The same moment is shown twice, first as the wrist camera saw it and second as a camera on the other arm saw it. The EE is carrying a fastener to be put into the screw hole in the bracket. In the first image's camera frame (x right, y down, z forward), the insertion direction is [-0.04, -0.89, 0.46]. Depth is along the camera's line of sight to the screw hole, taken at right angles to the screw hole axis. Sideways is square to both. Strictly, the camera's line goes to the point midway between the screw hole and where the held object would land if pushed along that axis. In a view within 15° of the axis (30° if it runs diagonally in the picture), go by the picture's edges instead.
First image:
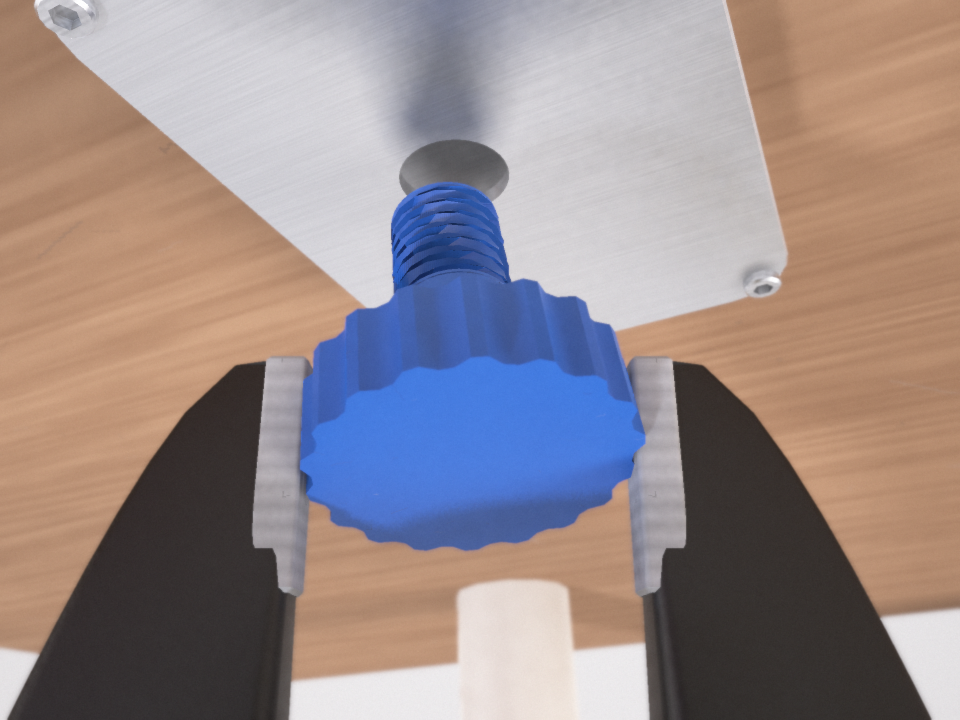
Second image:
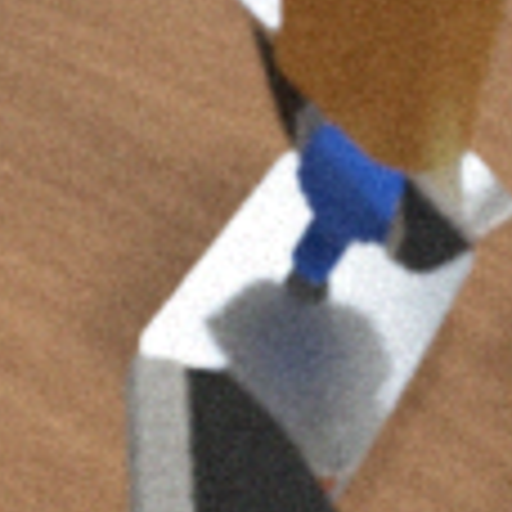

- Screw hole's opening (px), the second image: (307, 282)
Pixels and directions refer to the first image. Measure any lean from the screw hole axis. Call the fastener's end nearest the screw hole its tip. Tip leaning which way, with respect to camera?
Away from the camera.
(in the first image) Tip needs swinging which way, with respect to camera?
Toward the camera.
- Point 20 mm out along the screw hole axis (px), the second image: (321, 243)
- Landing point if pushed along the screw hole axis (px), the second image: (304, 278)
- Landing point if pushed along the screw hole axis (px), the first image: (443, 178)
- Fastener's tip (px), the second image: (310, 263)
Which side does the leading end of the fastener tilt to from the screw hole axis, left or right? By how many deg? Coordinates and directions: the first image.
Left, 4°
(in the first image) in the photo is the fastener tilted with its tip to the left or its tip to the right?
left
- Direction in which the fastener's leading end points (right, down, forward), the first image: [-0.10, -0.76, 0.64]
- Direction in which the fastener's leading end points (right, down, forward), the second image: [-0.20, 0.55, 0.81]
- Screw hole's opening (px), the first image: (454, 178)
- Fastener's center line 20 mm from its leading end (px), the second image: (337, 220)
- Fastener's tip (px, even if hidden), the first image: (444, 223)
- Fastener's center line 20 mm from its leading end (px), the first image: (457, 325)
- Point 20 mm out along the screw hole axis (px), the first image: (458, 292)
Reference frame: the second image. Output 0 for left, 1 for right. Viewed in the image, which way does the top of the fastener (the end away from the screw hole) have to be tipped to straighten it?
0
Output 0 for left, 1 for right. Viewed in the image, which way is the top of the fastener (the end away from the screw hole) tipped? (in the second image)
1
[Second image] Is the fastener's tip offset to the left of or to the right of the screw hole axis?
Left
